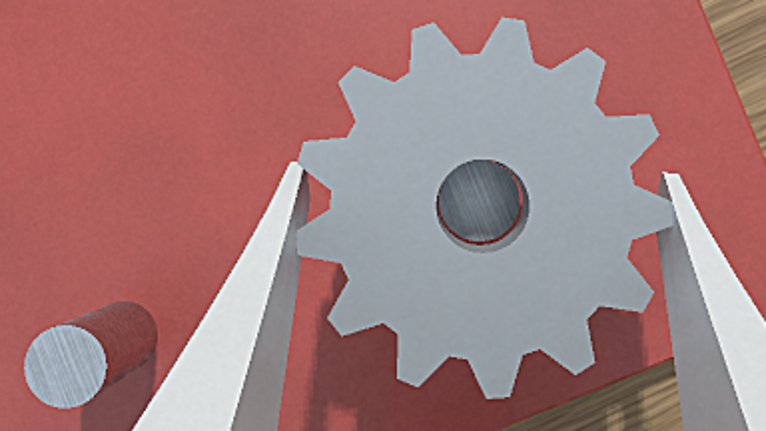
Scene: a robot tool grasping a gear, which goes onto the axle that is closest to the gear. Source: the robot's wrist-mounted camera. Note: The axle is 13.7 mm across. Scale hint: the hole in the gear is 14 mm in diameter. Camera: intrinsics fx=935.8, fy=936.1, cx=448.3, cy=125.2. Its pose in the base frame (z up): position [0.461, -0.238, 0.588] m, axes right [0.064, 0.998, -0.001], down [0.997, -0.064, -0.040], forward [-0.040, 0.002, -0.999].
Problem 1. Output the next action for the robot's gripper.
It's lined up and straight, so slide it straight on.
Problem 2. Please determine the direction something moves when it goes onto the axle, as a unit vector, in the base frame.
[0.00, 0.00, -1.00]
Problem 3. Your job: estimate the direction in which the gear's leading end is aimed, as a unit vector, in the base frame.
[0.00, 0.00, -1.00]
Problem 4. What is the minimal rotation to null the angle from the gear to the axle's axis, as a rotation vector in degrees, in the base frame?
[0, 0, 0]
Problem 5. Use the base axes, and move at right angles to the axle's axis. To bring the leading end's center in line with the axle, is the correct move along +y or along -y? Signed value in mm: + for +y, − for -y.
0.0
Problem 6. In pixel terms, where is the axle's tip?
[479, 200]
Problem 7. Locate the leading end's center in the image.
[479, 202]
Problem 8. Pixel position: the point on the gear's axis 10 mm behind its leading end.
[482, 205]
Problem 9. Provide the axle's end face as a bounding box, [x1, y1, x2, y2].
[438, 159, 520, 241]
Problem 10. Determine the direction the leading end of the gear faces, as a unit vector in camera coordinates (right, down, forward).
[0.00, 0.04, 1.00]
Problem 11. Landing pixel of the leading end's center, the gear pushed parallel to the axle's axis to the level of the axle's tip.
[479, 201]
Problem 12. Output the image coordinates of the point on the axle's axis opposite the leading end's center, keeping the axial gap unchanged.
[480, 201]
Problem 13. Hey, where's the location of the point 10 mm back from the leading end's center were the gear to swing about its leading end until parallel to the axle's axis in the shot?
[482, 205]
